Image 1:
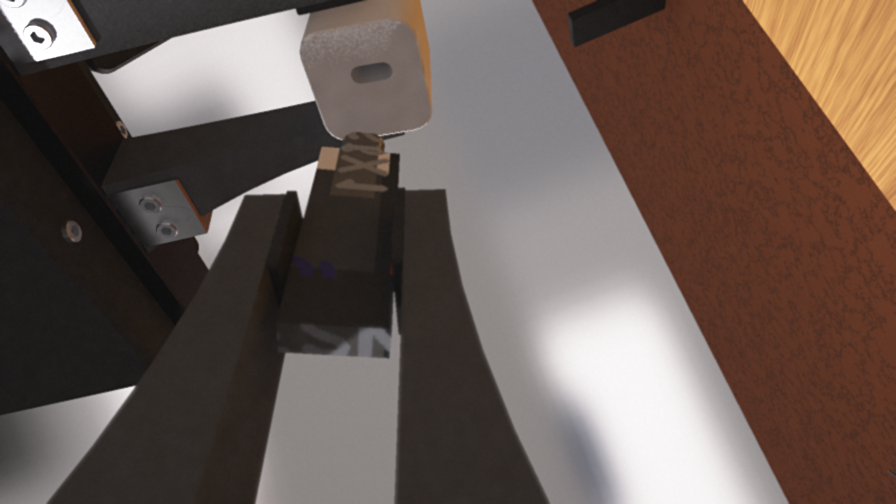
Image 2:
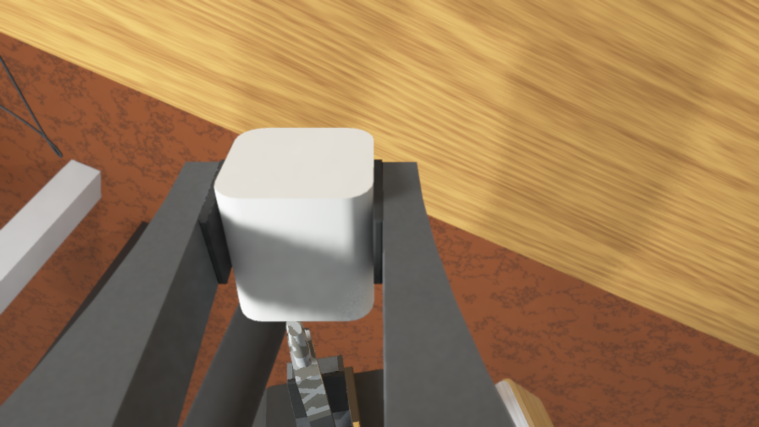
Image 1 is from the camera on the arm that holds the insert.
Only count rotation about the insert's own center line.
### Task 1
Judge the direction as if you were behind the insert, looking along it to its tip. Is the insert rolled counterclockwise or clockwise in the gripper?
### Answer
Clockwise
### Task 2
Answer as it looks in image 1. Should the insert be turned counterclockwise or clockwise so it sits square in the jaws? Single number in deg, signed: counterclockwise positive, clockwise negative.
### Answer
8
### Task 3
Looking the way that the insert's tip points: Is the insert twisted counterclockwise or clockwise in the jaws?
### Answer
Clockwise
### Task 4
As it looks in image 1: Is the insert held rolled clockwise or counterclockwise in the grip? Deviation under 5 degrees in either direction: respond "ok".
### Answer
Clockwise
